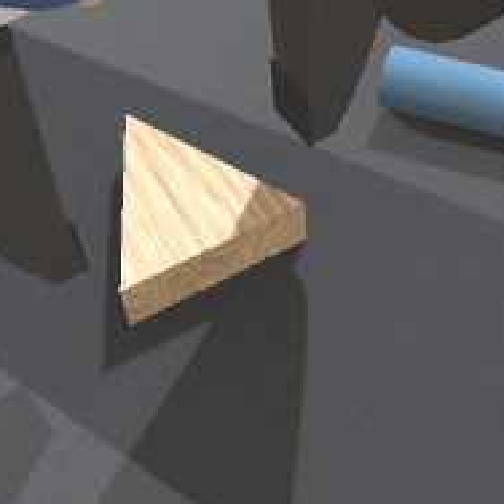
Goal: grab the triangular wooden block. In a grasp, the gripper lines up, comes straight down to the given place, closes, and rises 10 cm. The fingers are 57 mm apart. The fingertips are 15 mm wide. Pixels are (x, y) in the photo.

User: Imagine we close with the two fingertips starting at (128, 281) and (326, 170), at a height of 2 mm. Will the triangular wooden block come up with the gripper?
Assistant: No.
